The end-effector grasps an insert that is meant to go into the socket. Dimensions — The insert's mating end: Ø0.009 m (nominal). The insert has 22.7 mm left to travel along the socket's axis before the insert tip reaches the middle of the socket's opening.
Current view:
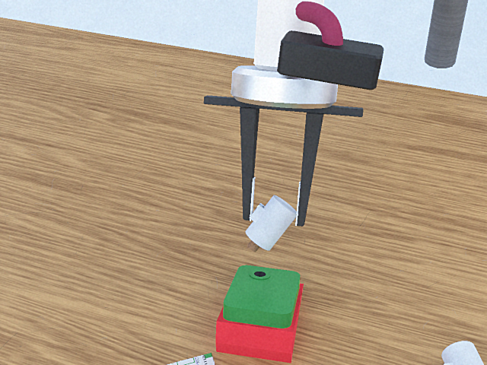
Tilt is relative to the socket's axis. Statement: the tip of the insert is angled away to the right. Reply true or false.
false
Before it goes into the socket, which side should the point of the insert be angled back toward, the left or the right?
It should be angled back toward the right.
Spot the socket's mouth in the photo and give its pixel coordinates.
x=259, y=274
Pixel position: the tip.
x=251, y=248
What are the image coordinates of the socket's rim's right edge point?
x=265, y=274
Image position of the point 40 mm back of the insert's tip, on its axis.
x=281, y=210
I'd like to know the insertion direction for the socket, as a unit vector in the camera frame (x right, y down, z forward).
[-0.05, 0.95, 0.32]
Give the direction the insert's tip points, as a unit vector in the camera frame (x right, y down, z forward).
[-0.60, 0.78, 0.17]
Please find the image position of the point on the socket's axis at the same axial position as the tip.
x=261, y=249
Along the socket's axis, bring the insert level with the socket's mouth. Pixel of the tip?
x=250, y=273
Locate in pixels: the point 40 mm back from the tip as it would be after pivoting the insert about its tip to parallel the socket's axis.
x=254, y=202
